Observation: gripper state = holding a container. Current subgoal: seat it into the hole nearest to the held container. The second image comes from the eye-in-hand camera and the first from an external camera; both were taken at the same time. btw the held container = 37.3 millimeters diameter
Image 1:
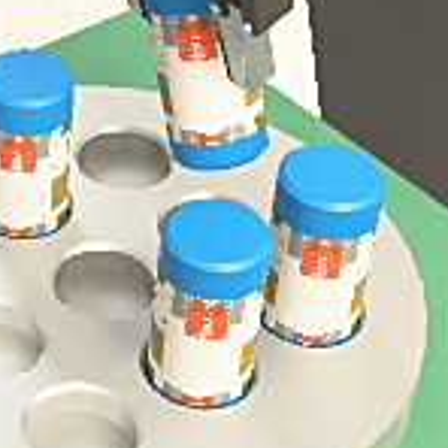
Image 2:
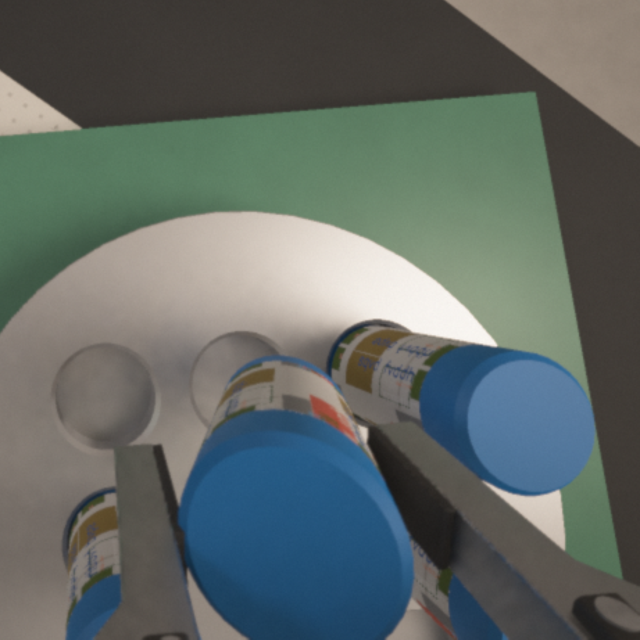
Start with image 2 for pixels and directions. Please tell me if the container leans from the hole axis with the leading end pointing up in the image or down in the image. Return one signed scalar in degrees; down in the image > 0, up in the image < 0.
-1
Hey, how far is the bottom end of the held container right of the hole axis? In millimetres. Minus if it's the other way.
0.0
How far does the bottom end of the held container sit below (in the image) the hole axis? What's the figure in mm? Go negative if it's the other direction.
0.0
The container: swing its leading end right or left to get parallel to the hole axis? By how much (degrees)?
22° left
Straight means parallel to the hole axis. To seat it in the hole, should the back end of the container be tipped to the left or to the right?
right
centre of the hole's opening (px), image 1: (211, 227)
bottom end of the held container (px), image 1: (220, 153)
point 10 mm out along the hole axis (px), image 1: (213, 208)
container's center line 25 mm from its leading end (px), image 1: (210, 93)
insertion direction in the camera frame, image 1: [0.03, 0.80, 0.61]
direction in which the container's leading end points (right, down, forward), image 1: [0.22, 0.93, 0.31]
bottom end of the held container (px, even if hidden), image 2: (283, 414)
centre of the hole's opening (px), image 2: (243, 386)
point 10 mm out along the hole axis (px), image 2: (252, 392)
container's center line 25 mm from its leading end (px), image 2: (284, 441)
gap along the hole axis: 38.3 mm
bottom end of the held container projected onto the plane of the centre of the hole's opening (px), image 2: (243, 386)
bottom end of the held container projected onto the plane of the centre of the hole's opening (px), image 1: (211, 227)
